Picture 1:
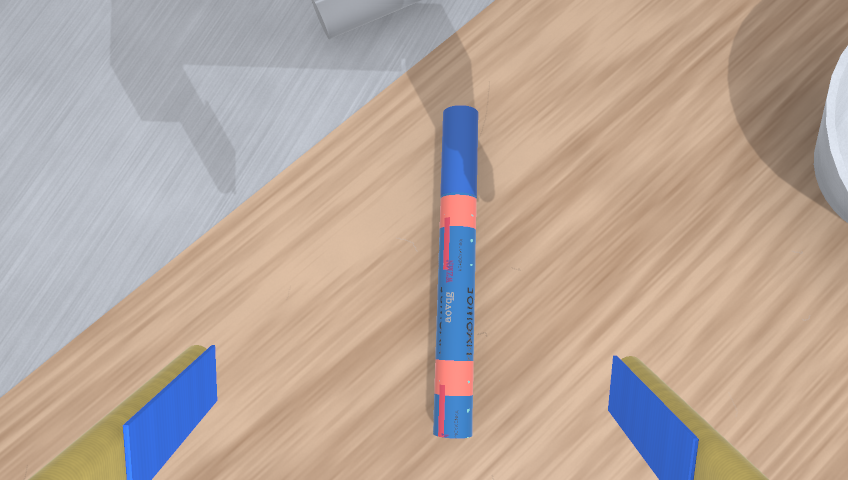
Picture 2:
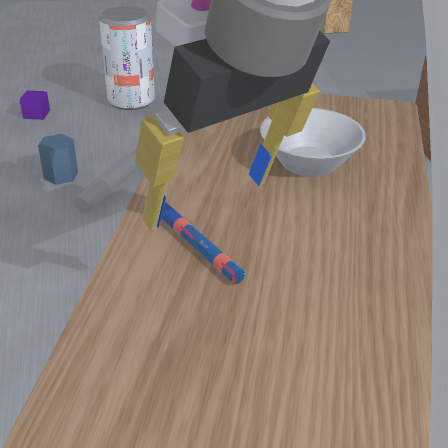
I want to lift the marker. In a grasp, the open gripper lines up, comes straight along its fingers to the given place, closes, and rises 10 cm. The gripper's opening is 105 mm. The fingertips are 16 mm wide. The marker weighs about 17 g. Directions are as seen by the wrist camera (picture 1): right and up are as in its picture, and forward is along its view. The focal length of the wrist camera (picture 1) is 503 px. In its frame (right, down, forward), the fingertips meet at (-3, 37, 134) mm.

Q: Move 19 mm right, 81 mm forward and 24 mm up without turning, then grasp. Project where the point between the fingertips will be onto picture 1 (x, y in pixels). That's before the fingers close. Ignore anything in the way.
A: (461, 268)

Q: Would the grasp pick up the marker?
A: Yes.

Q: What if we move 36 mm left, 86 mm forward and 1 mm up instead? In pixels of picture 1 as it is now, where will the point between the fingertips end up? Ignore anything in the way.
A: (336, 321)

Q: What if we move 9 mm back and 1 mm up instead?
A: (413, 383)

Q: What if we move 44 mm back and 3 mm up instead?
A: (409, 428)

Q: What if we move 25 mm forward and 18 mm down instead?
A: (415, 414)

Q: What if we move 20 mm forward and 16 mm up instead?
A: (415, 306)

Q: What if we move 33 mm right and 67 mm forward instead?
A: (500, 331)

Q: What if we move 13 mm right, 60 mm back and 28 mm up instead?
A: (492, 296)

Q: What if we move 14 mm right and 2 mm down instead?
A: (467, 386)
